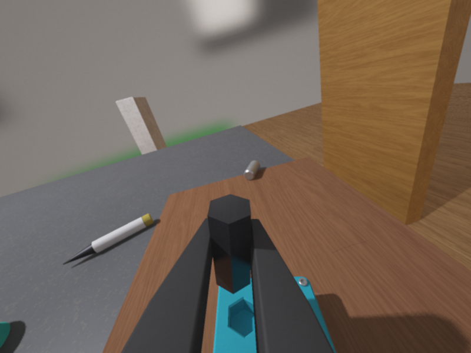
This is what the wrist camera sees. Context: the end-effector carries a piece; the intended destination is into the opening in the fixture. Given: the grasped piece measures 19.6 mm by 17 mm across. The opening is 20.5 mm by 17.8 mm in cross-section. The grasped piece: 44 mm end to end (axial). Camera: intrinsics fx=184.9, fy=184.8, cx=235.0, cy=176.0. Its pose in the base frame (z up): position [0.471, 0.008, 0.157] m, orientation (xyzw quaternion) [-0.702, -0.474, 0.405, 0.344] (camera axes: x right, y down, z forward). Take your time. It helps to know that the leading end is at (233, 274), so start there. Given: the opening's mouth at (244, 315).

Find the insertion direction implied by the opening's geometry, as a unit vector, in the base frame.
[-0.04, -0.18, -0.98]

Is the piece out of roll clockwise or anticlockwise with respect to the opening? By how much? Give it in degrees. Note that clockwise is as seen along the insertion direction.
0°

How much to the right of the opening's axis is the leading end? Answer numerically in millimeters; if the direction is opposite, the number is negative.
-4.1

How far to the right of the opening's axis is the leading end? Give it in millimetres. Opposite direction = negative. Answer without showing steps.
-4.1

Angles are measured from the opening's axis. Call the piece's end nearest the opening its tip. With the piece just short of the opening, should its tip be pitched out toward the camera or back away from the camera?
Out toward the camera

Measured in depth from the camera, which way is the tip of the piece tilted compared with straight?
Away from the camera

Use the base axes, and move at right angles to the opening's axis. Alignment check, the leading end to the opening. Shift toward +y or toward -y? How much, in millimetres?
3.8 mm +y

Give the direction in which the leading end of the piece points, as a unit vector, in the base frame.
[-0.08, -0.20, -0.98]

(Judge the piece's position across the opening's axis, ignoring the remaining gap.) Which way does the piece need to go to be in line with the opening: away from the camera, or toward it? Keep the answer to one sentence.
It needs to go toward the camera.

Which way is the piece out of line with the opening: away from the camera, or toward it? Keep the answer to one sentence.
It is out of line away from the camera.

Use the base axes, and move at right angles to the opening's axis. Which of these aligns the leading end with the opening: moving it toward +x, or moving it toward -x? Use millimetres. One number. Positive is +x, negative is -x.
1.7
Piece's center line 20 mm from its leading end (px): (231, 248)
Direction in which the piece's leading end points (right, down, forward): [0.03, 0.88, 0.47]
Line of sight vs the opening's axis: 26°
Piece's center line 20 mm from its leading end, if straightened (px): (230, 247)
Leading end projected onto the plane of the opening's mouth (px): (237, 314)
